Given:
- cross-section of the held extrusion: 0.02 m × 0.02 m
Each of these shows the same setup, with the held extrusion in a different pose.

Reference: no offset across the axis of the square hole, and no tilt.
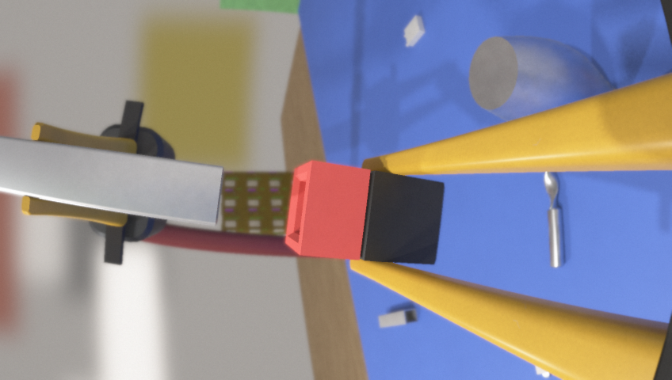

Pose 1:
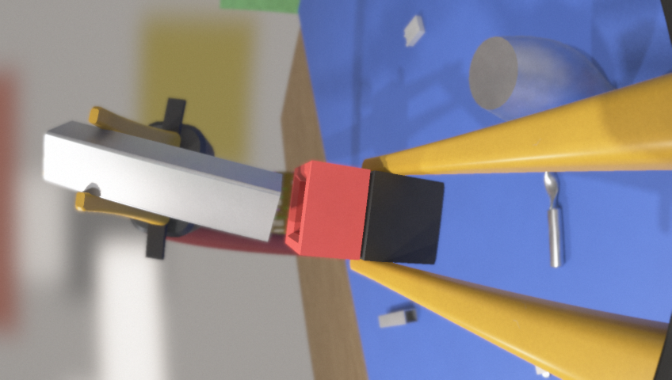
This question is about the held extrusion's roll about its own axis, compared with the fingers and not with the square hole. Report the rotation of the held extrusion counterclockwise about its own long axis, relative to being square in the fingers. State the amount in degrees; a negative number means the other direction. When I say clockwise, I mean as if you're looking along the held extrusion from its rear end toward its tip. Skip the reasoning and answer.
-24
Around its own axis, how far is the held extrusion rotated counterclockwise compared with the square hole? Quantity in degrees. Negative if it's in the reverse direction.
-25
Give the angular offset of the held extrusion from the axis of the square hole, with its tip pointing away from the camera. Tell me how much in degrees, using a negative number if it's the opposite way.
-3
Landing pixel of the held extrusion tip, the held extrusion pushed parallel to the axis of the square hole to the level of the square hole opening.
x=294, y=209

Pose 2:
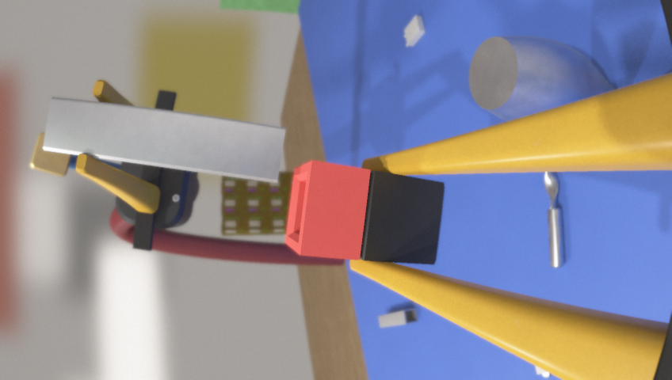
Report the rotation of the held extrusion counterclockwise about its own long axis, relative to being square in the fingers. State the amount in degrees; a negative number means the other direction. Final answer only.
-9
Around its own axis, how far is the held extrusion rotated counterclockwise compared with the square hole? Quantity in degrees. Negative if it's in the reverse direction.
-6
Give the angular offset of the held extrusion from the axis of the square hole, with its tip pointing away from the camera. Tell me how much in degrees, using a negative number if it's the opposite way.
0
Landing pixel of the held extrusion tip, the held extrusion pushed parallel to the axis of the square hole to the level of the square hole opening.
x=299, y=159

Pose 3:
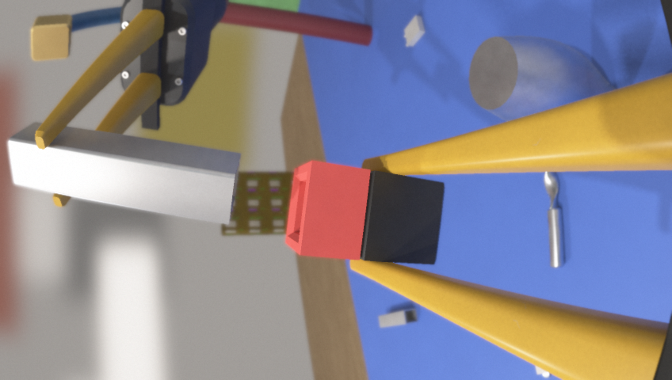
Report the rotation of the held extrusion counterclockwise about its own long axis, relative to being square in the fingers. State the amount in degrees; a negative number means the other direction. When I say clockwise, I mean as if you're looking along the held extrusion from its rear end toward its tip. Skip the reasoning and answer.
14
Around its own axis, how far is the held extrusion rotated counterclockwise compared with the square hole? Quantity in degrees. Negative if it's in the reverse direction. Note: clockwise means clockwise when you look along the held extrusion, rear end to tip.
-30
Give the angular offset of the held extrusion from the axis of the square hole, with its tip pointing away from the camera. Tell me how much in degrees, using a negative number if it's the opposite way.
-3
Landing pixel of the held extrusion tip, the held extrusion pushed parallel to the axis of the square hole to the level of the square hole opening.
x=297, y=196
